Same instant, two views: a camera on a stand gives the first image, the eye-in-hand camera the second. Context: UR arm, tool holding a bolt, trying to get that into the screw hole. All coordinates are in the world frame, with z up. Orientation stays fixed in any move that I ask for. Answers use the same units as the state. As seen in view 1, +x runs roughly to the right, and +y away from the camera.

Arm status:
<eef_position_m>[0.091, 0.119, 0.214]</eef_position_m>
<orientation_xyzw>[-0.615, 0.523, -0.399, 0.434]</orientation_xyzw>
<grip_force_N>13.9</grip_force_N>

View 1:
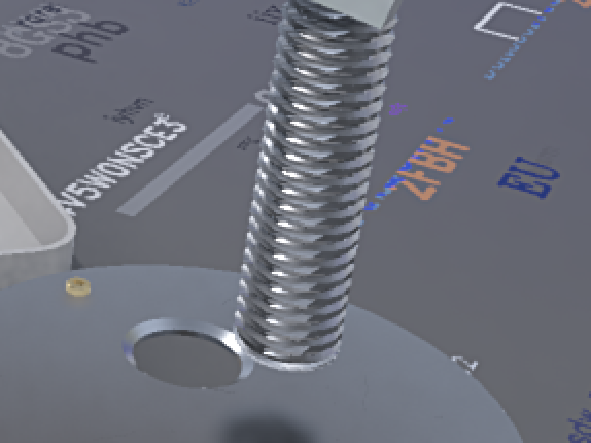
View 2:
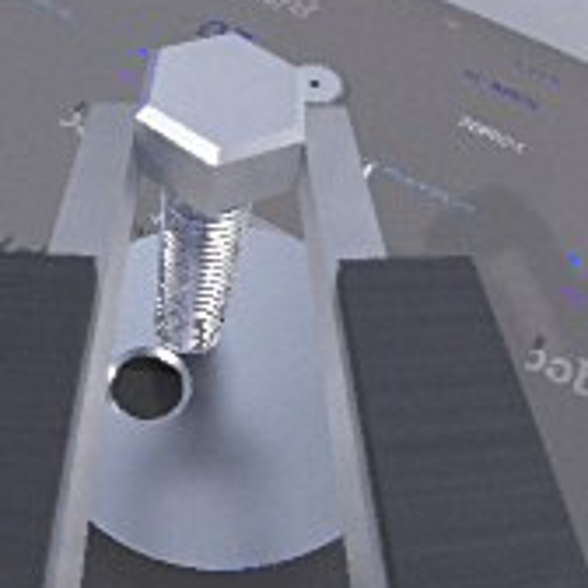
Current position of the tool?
[0.091, 0.119, 0.214]
